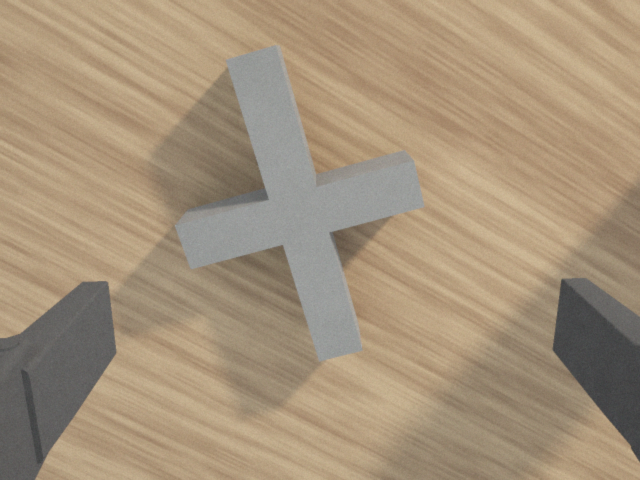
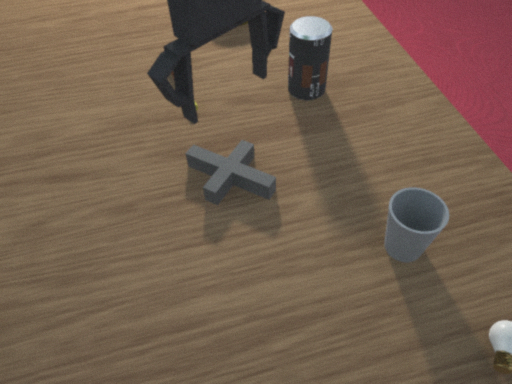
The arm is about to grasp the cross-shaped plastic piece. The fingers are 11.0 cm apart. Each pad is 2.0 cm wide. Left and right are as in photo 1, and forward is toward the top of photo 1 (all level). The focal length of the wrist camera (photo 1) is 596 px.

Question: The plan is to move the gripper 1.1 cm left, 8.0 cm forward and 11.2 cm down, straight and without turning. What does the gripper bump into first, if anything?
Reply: Nothing

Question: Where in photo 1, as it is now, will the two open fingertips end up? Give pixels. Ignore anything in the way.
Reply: (158, 6) and (442, 5)
